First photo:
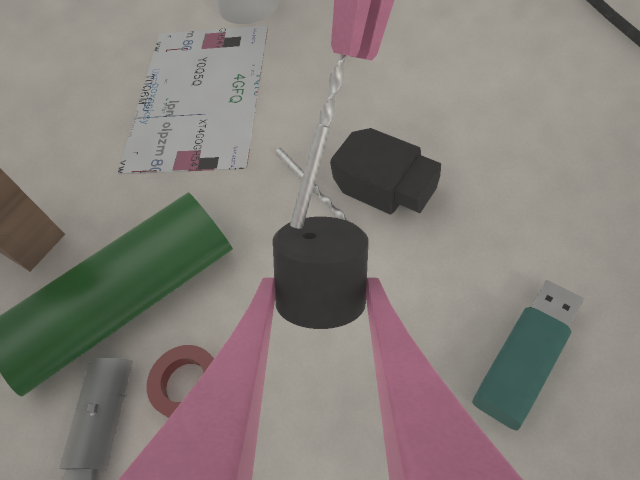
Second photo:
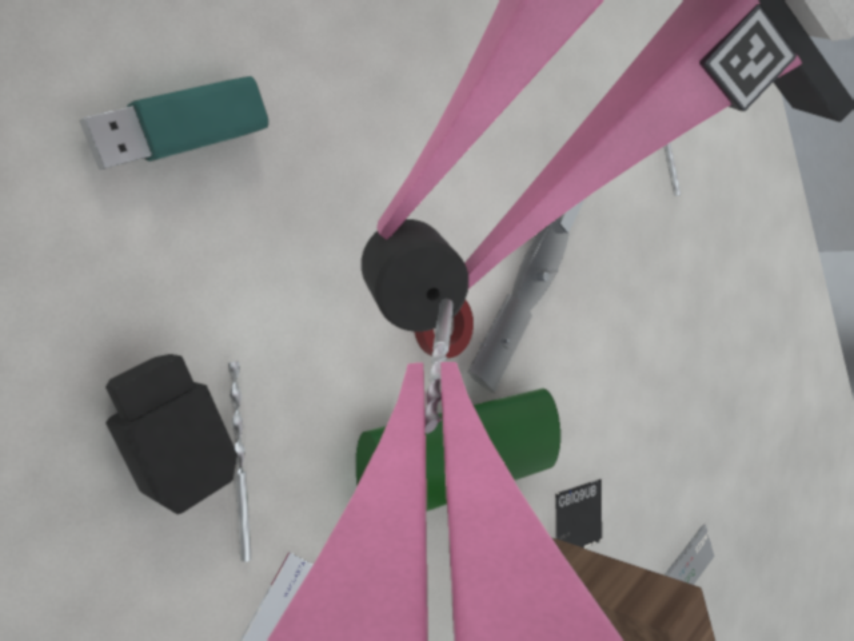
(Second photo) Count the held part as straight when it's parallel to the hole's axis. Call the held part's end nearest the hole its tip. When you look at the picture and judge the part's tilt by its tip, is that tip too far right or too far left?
The tip is too far right.

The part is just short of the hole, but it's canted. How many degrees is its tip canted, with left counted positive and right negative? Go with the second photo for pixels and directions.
-19°

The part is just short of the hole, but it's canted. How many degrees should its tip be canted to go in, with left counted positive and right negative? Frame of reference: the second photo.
+19°

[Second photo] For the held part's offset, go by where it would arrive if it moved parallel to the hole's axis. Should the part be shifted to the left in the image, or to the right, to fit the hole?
It should be shifted to the left.

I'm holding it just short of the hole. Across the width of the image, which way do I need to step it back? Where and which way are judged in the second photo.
To the left.

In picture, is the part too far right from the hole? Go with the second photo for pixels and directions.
Yes

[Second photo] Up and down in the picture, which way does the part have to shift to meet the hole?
Up
